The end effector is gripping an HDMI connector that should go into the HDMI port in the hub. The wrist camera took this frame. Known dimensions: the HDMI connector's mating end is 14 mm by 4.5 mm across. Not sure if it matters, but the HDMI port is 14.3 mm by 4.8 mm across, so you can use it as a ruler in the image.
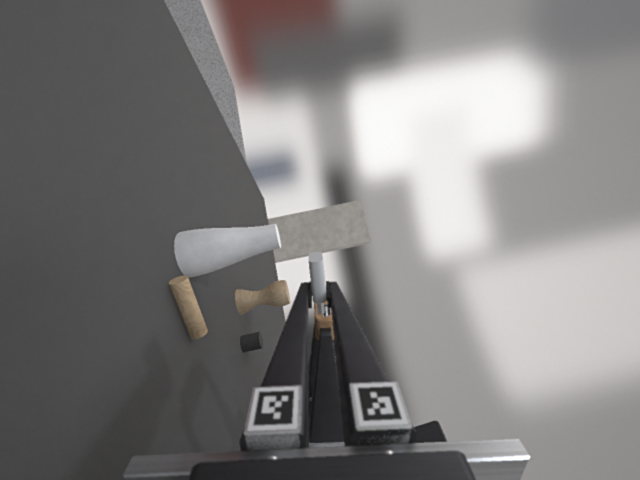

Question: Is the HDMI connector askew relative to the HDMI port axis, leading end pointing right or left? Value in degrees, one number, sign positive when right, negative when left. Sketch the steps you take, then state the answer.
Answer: Leading end at (321, 309)
30 mm back along its center line: (316, 267)
If it were straight, that would be at (320, 269)
The difference has a component of 3.7 px left
At about 1.59 px/mm, that's 3.7 / 1.59 = 2.3 mm
Its rear end leans asin(2.3 / 30) = 4° that way, so its leading end points right
=> 4
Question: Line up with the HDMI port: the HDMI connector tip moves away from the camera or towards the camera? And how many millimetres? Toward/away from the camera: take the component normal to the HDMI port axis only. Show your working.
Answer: Leading end at (321, 309), HDMI port at (326, 310)
Gap along the axis ≈ 13.6 mm
Pushed straight in, it lands at (321, 325)
Its miss has a component of 15.5 px towards the camera
Scale that way ≈ 0.89 px/mm
Offset = 15.5 / 0.89 = 17.4 mm
=> away, 17.4 mm
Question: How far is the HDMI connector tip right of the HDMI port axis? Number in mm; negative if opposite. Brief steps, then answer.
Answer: Leading end at (321, 309), HDMI port at (326, 310)
Gap along the axis ≈ 13.6 mm
Pushed straight in, it lands at (321, 325)
Its miss has a component of 5.5 px left
Scale that way ≈ 1.42 px/mm
Offset = 5.5 / 1.42 = 3.9 mm
=> -3.9
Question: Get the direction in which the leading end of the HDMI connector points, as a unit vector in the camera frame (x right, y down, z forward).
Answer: [0.09, 0.95, 0.29]
